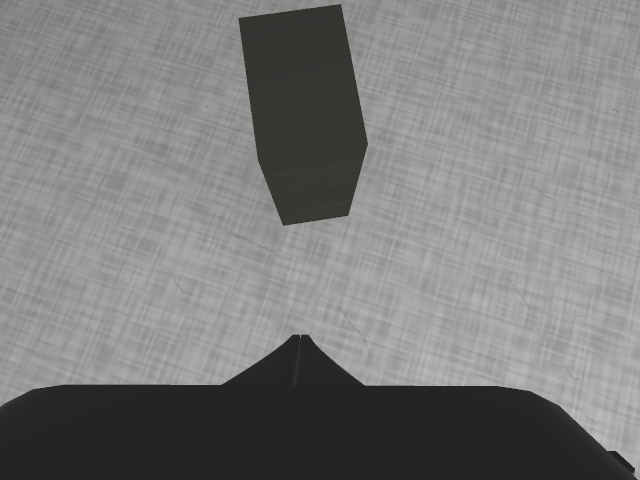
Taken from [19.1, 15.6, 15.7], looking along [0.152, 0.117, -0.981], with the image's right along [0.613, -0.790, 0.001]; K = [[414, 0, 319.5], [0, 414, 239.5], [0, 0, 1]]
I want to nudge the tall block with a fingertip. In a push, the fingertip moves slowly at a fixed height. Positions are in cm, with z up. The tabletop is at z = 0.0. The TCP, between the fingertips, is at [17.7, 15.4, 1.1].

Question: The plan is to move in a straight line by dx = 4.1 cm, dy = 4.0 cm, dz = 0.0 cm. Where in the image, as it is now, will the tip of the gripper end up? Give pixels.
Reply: [285, 196]

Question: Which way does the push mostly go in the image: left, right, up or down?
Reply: up

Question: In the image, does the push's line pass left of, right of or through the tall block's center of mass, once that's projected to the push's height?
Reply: Left of it

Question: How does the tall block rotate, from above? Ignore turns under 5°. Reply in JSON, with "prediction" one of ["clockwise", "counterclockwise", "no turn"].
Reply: {"prediction": "clockwise"}
